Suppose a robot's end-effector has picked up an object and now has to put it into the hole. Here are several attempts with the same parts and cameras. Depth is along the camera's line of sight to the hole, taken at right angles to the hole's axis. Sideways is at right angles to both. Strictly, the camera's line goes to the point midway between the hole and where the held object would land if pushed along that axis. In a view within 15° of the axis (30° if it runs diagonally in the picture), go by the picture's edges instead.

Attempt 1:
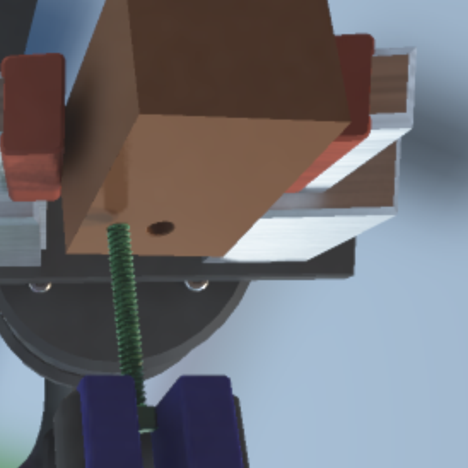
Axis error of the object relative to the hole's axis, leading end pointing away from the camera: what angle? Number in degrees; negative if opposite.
-10
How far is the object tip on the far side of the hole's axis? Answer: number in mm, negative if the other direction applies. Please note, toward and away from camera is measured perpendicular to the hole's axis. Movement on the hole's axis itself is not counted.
-5
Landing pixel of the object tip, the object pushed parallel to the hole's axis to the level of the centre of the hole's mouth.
(116, 218)

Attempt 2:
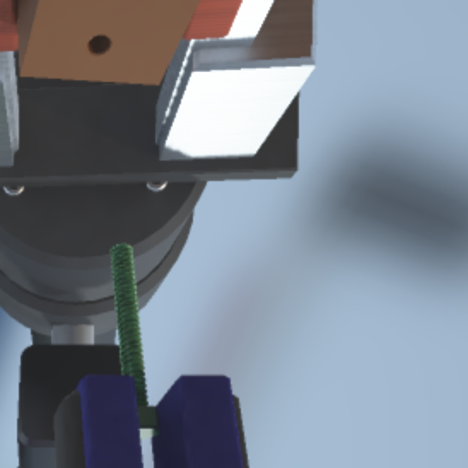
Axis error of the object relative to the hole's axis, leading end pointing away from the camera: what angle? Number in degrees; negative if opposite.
0
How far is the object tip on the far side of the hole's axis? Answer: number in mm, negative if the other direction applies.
-1
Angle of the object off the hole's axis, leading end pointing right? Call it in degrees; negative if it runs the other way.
0
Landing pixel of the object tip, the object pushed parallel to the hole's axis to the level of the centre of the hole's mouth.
(100, 39)

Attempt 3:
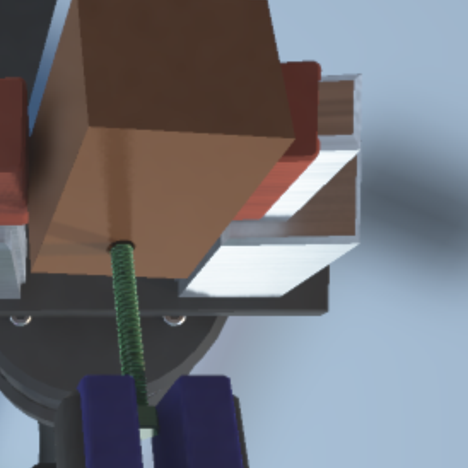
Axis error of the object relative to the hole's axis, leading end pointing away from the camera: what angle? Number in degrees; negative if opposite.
0
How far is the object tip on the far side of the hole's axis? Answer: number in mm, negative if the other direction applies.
0
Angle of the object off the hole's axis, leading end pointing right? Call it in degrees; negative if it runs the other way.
0
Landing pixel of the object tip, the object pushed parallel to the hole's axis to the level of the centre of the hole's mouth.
(120, 248)

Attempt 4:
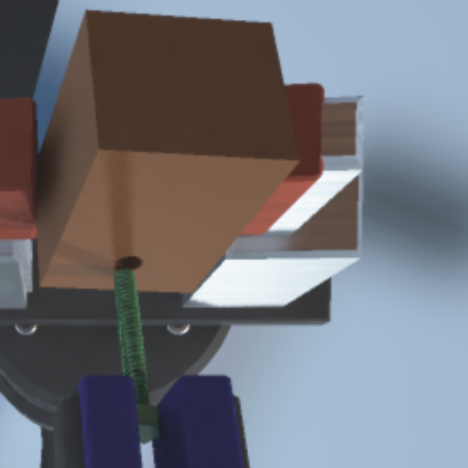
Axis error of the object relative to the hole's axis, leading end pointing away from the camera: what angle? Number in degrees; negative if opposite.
+13
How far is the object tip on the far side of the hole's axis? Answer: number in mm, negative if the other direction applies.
+2
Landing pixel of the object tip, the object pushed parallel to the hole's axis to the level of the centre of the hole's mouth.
(123, 272)

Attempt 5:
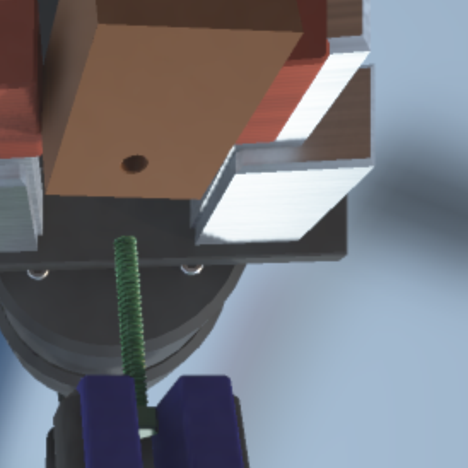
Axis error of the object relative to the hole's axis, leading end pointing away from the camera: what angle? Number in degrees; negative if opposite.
-5
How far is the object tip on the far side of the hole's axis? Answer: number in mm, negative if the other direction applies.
0
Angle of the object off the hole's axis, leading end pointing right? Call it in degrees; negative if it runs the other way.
+2
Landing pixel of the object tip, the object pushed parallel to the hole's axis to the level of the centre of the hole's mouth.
(117, 168)

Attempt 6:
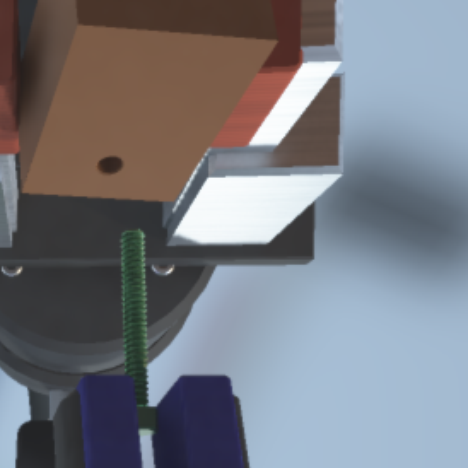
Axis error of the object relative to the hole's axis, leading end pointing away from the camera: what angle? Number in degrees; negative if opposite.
-8
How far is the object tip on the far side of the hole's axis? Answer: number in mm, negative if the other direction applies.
-1
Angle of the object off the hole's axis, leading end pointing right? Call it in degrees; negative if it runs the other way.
+4
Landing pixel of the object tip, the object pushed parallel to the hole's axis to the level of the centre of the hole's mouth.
(124, 158)

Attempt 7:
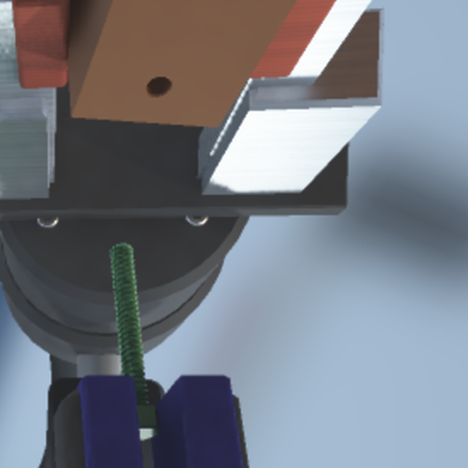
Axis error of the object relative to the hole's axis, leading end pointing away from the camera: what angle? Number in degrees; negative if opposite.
-1
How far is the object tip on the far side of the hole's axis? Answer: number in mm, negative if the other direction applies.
0
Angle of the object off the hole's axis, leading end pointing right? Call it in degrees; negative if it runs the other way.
-1
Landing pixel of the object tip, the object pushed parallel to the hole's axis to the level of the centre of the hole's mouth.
(107, 99)

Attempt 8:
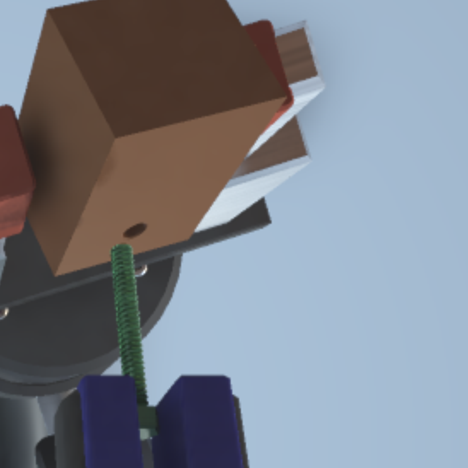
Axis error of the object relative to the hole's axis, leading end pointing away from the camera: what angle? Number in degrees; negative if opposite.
+10
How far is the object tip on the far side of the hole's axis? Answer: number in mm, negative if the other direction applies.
-7
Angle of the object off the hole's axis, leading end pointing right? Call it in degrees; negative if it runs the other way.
+17
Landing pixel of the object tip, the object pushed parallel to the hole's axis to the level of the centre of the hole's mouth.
(107, 222)
